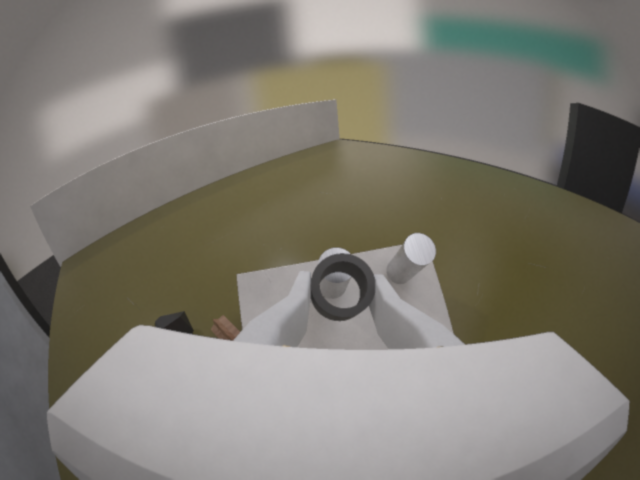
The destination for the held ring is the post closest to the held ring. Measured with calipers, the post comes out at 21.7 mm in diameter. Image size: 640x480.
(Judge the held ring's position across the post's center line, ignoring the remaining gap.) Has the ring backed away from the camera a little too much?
No

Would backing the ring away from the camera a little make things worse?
No

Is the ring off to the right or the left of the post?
It's off to the right.
